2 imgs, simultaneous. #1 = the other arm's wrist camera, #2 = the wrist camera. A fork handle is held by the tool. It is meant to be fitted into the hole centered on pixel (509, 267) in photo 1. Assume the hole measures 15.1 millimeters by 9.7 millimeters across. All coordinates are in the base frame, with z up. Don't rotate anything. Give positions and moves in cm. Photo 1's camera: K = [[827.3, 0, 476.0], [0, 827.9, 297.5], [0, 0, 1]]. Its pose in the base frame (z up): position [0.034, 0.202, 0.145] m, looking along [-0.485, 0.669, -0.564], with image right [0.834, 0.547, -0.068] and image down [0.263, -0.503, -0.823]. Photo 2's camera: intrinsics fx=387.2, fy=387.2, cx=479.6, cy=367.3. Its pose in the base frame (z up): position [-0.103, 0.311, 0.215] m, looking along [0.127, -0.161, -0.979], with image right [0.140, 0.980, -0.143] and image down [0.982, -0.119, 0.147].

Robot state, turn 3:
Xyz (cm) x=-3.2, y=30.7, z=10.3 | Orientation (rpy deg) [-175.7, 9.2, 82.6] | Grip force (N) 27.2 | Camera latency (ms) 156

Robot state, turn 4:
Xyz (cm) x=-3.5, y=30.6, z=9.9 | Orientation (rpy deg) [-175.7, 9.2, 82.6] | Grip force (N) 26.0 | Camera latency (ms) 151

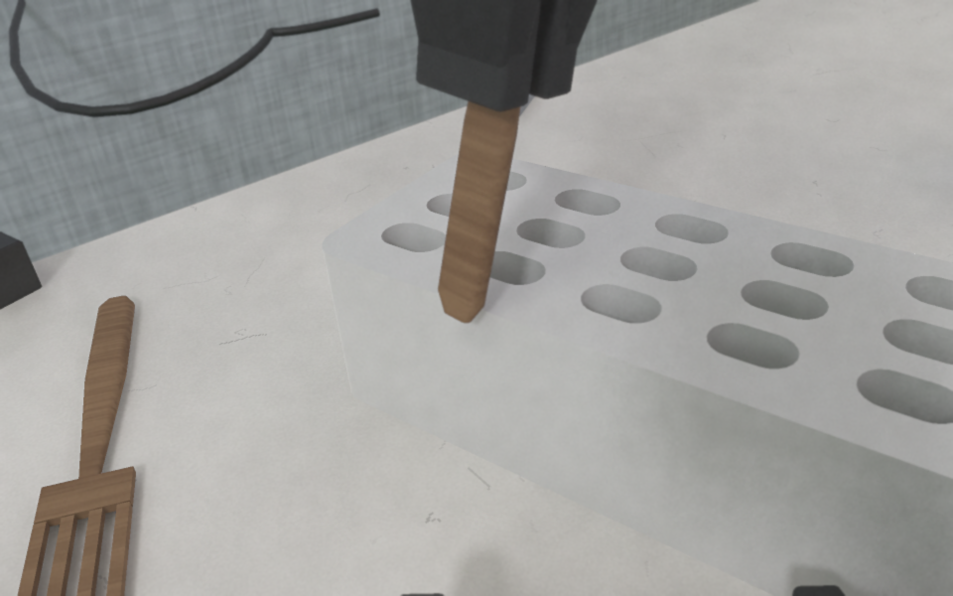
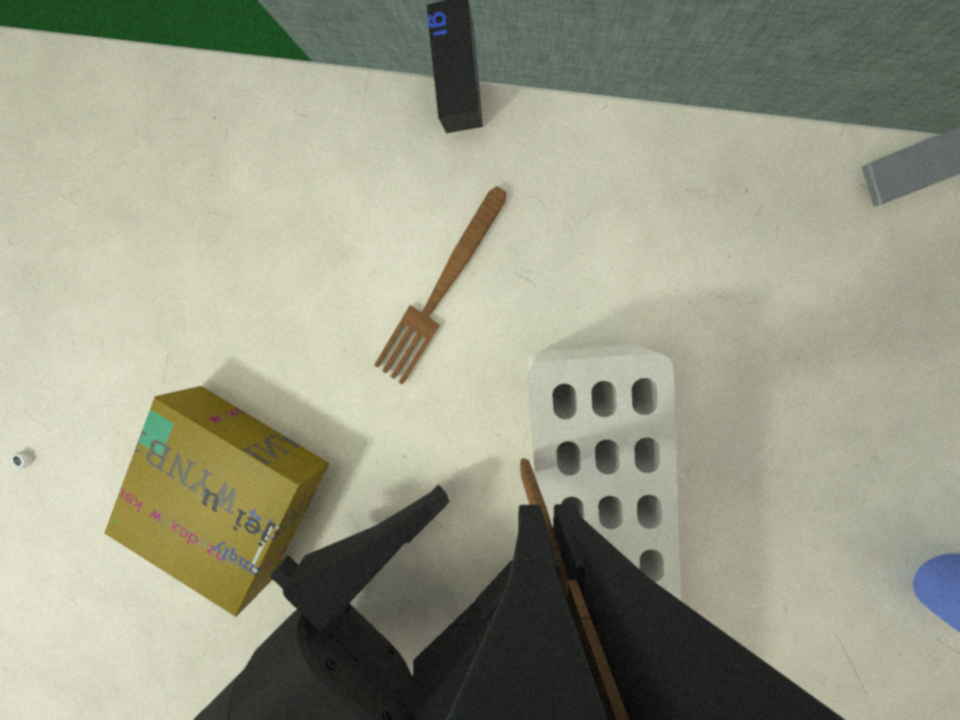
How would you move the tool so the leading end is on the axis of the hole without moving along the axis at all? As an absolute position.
x=-3.6, y=32.5, z=9.9
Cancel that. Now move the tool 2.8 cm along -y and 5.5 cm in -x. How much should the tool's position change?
x=-5.5, y=-2.8, z=0.0
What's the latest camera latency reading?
151 ms
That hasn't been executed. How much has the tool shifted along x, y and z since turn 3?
x=-0.3, y=-0.1, z=-0.4
